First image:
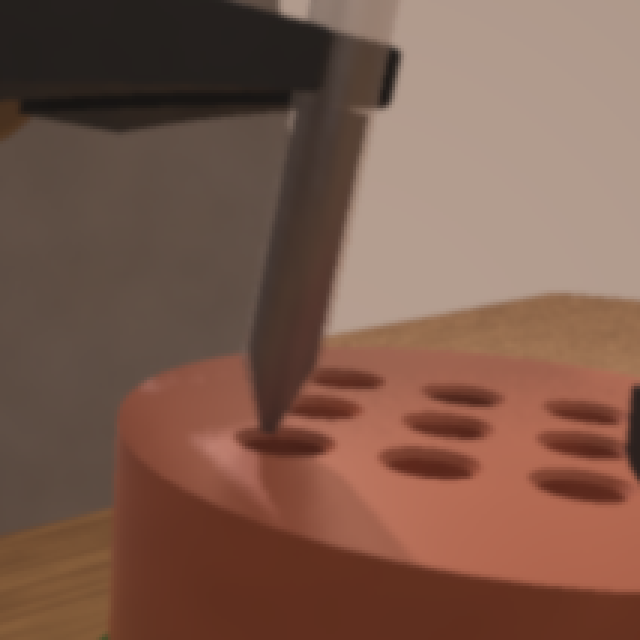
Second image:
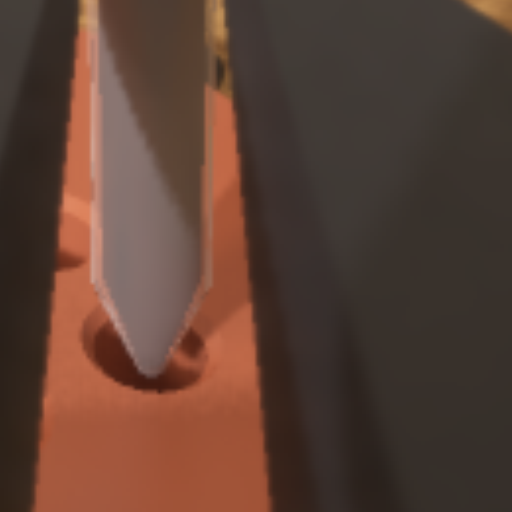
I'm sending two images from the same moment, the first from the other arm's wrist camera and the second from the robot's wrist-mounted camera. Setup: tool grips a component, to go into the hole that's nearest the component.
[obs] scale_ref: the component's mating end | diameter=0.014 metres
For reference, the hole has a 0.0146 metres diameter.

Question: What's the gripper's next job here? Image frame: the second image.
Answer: Tilt the component's rear end 7 deg right, pivoting on its tip. Move the component 5.0 mm away from the camera. Then guide it straight in.
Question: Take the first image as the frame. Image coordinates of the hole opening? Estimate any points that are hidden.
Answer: (285, 440)
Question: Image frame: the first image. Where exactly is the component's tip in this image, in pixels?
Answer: (267, 430)
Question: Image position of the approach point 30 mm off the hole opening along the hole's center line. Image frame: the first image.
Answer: (299, 267)
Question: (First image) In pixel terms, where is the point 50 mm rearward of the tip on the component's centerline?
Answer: (325, 143)
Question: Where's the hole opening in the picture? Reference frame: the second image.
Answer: (152, 340)
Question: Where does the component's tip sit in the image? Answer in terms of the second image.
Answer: (152, 366)
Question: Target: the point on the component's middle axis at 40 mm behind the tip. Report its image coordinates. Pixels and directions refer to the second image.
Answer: (152, 71)
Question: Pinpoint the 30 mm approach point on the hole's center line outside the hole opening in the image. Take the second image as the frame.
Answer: (182, 136)
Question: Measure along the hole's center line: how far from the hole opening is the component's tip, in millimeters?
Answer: 0.4 mm
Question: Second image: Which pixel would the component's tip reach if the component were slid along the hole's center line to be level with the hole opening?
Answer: (151, 368)
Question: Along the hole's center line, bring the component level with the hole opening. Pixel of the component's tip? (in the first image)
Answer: (267, 432)
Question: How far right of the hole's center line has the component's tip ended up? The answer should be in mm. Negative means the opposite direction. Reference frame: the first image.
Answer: -3.2
